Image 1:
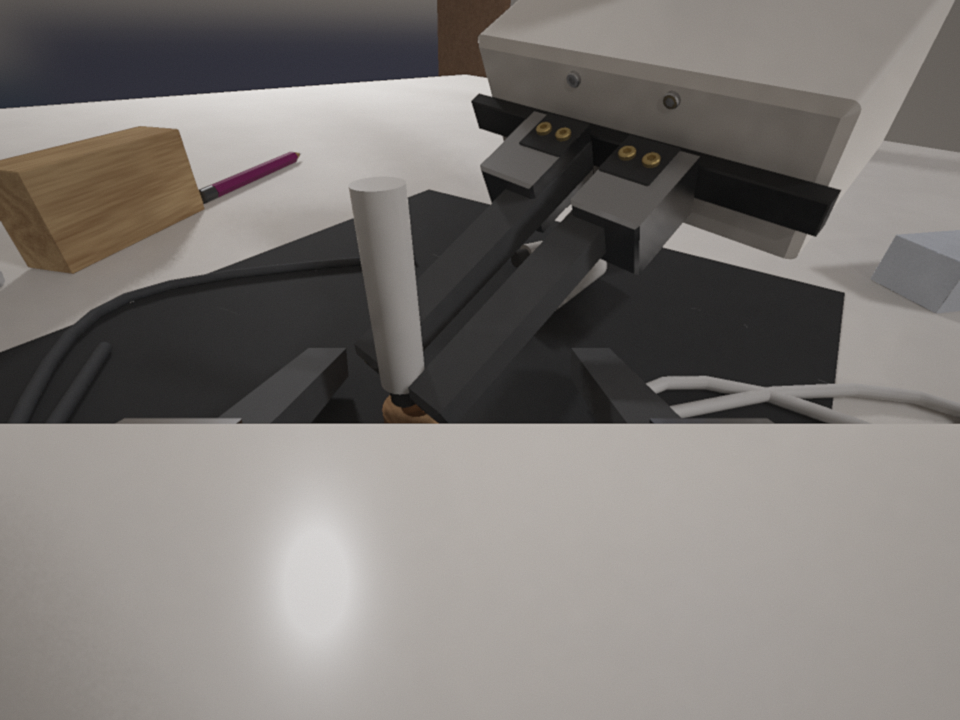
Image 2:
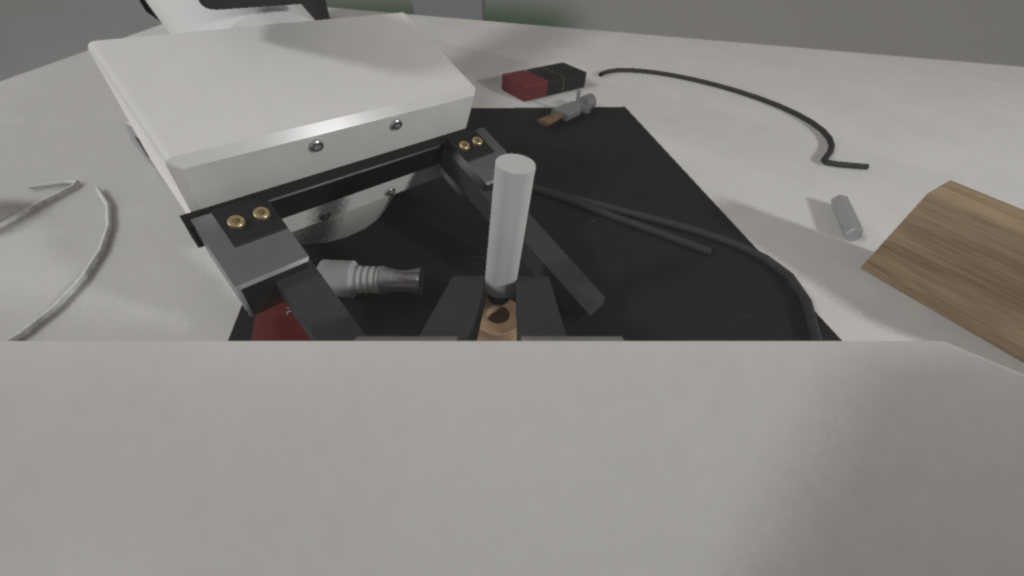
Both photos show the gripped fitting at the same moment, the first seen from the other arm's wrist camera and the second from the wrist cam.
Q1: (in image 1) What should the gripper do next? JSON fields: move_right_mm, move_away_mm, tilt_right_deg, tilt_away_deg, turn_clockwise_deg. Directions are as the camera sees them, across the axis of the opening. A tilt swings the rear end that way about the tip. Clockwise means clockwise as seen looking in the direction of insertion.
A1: {"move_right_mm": 3.2, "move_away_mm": 2.5, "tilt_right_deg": 2, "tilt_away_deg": -3, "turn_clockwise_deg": 0}
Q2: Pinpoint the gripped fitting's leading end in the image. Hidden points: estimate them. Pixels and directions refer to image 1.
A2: (405, 398)
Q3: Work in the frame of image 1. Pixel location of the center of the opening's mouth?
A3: (417, 405)
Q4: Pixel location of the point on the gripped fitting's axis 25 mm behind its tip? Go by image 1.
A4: (396, 325)
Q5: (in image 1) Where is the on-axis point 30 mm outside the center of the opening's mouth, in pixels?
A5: (411, 323)
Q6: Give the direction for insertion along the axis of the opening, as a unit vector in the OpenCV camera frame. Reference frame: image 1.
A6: [-0.02, 0.80, 0.60]
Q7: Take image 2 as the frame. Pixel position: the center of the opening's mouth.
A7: (498, 314)
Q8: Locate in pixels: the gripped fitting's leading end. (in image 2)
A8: (498, 298)
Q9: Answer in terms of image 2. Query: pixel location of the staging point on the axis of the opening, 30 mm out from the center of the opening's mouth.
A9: (500, 260)
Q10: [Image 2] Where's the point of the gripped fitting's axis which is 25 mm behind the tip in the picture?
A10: (504, 252)
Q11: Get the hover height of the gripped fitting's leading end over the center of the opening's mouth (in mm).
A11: 6
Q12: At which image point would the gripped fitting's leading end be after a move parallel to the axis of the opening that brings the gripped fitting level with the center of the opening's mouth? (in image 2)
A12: (498, 307)
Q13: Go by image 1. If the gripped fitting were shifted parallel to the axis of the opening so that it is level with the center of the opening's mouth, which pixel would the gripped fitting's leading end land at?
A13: (407, 412)
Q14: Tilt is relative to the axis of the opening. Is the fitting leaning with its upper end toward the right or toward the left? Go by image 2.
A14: Its upper end is leaning toward the right.
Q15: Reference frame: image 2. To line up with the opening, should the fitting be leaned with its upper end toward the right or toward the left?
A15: Its upper end should be leaned toward the left.
